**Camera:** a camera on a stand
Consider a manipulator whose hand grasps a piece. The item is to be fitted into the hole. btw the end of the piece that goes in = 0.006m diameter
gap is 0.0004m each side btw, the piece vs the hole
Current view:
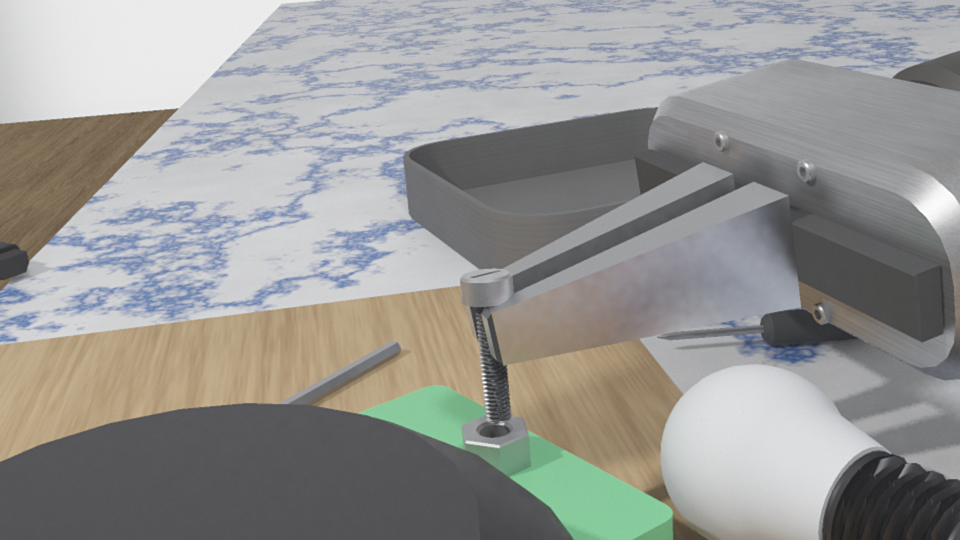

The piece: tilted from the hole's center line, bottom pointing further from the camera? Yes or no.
no

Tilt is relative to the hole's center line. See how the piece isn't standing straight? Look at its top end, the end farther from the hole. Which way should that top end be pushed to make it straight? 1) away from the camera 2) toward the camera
2

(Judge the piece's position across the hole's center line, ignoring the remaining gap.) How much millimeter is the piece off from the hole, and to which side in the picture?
1.1 mm to the right

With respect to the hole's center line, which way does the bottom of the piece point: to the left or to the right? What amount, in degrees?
right, 1°

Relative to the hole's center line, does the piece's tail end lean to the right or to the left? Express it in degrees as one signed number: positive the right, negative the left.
-1

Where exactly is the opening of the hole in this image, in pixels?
(494, 428)

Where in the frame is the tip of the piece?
(498, 419)

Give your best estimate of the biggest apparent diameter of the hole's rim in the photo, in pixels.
31 px

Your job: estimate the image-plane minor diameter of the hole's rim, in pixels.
14 px

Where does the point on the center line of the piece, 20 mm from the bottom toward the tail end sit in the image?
(491, 332)

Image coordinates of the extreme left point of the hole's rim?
(479, 430)

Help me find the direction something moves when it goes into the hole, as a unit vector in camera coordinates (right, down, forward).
[0.07, 0.94, 0.33]

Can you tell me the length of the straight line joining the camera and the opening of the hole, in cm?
24.6 cm

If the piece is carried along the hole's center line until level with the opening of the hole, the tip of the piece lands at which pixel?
(499, 429)

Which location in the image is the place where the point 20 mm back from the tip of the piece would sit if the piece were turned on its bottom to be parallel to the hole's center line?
(492, 336)

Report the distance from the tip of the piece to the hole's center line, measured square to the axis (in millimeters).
1.3 mm
